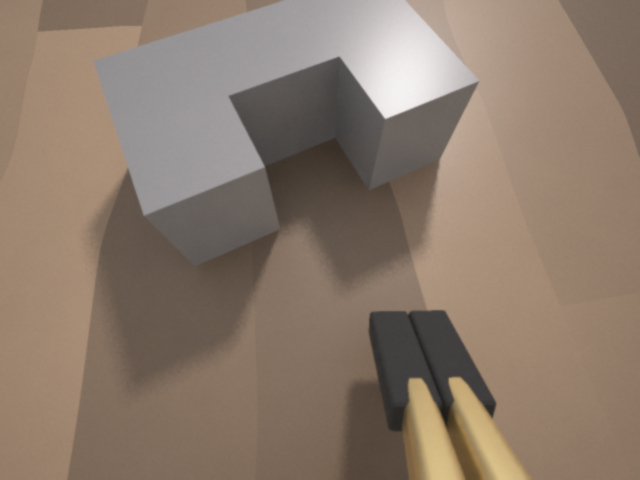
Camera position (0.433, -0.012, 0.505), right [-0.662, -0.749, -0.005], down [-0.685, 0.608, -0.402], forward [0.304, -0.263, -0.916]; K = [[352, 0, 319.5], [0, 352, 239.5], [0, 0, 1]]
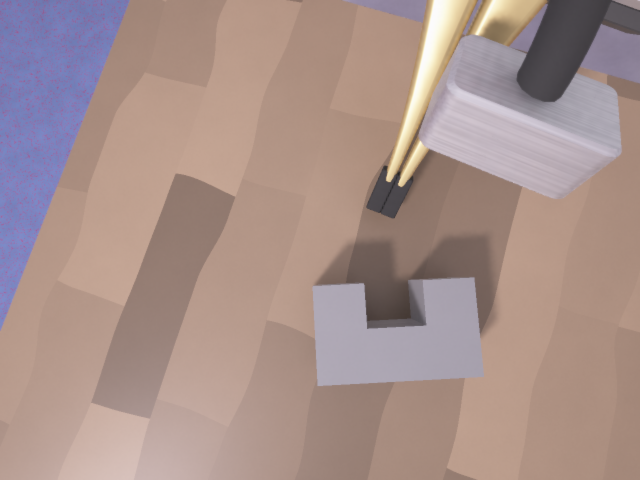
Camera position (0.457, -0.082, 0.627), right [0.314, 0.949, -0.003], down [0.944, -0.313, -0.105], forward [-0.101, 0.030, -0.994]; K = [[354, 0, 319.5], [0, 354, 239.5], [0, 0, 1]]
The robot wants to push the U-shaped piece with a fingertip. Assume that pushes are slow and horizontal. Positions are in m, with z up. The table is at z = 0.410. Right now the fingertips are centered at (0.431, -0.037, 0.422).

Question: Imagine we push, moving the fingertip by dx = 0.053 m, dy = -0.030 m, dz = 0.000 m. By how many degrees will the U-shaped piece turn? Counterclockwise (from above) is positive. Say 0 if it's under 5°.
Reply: 17

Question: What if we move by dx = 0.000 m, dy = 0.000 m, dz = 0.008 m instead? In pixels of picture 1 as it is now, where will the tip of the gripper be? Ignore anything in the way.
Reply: (414, 314)

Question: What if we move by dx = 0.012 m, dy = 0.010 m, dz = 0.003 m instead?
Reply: (340, 308)

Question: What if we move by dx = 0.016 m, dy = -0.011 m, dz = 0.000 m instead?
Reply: (390, 245)
